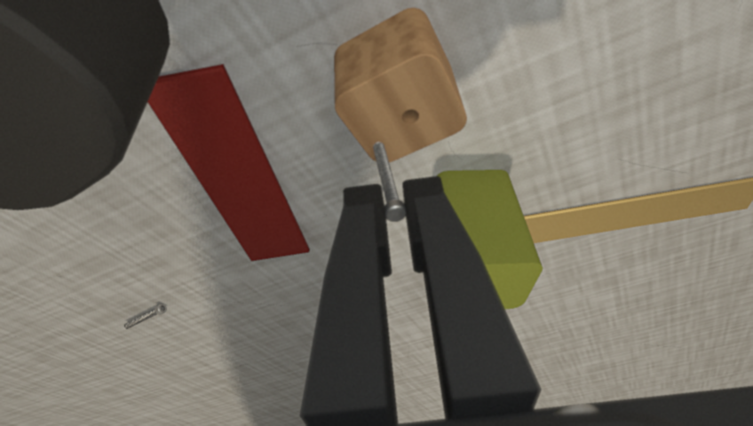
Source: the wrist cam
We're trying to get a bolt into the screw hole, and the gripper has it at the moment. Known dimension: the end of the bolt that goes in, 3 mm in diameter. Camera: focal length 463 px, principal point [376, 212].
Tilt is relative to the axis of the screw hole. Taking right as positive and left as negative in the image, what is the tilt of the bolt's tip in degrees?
-5°
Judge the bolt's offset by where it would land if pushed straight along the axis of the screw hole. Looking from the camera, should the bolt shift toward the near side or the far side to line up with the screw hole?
Near side
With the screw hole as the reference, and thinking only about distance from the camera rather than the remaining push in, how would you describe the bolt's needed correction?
Closer to the camera
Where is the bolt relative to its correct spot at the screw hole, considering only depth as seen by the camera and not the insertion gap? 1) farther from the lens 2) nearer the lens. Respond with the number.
1
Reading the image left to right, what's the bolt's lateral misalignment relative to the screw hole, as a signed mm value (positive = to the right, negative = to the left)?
-8.9 mm
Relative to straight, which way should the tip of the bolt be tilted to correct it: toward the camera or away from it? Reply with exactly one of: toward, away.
toward
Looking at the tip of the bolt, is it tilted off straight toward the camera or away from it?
Away
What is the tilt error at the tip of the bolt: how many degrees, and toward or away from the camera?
6° away from the camera
